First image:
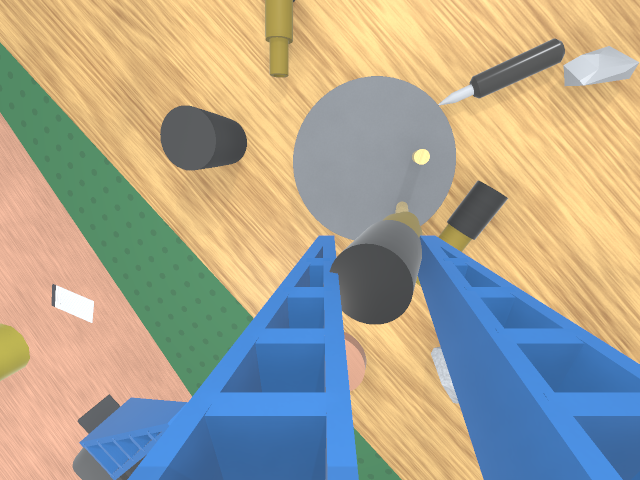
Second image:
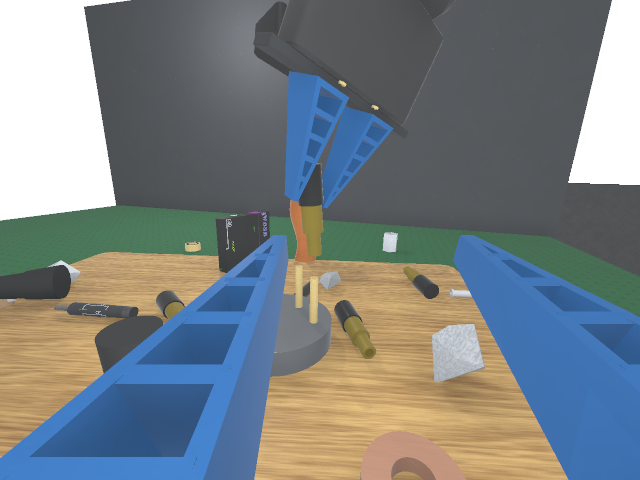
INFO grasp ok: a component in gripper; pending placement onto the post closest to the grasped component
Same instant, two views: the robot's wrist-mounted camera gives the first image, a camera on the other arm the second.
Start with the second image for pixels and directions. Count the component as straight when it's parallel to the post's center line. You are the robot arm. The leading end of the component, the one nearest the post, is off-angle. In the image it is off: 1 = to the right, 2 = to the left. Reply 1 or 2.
1
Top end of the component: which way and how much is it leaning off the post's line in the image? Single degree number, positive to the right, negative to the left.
-5°
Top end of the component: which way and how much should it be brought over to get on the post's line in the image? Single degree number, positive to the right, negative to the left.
5°
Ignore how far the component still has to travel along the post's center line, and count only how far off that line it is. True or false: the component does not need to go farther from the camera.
True
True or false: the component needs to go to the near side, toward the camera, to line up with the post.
True
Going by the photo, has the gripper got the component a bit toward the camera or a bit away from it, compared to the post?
A bit away from the camera, 1.9 mm.
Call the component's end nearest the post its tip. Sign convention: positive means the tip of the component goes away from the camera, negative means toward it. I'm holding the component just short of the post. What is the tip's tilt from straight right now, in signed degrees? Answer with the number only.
5
